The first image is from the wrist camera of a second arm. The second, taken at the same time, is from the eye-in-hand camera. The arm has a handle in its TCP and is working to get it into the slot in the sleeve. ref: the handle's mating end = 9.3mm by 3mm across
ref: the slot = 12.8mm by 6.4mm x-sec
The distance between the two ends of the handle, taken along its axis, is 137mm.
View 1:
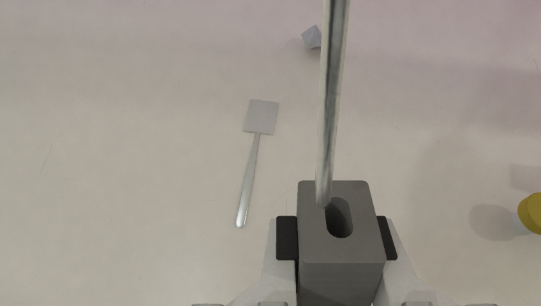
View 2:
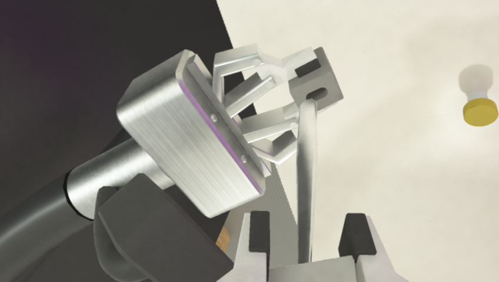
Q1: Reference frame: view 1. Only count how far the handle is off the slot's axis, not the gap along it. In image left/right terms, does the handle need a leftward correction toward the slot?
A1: No

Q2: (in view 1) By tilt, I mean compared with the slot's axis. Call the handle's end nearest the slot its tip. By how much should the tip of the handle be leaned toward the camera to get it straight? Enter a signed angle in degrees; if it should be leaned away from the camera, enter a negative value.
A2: 6.7°

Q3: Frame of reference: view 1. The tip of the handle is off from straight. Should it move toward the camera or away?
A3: toward

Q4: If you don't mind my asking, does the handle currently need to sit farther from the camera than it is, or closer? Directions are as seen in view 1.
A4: farther

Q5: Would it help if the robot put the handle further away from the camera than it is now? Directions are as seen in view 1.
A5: Yes

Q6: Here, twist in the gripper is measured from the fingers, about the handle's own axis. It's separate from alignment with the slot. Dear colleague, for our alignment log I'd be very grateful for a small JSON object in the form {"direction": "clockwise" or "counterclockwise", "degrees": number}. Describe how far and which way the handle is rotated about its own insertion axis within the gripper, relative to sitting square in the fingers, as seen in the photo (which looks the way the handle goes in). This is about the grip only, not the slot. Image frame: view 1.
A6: {"direction": "counterclockwise", "degrees": 26.7}

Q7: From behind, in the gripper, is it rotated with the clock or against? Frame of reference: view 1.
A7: against
